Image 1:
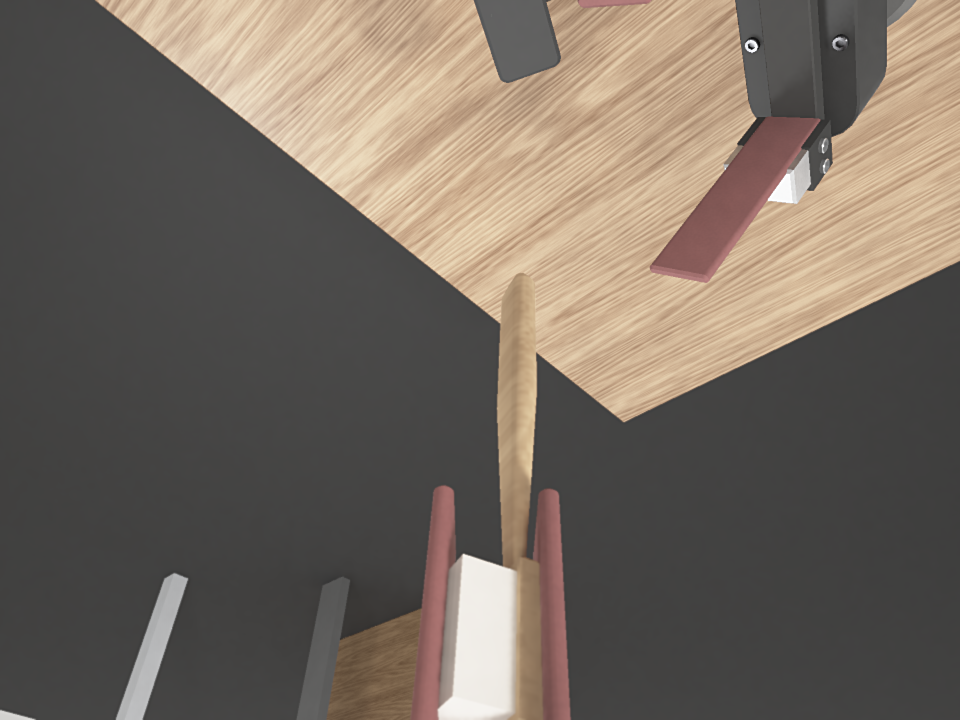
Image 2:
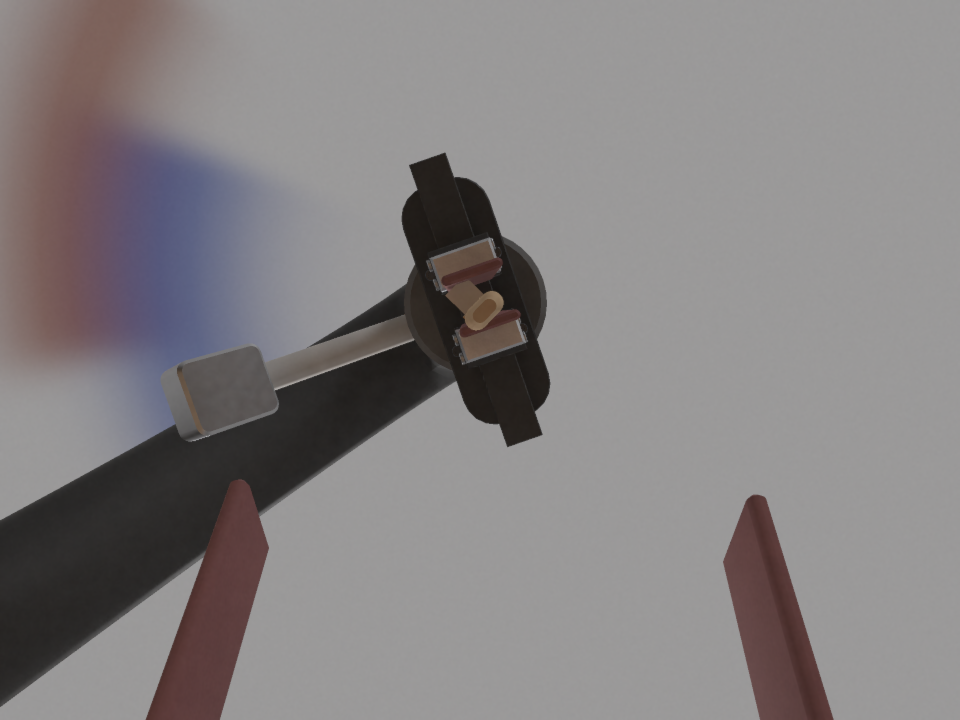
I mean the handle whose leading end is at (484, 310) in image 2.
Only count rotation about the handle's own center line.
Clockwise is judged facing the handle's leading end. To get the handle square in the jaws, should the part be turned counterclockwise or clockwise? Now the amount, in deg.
clockwise, 27 deg
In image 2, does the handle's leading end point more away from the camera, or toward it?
toward
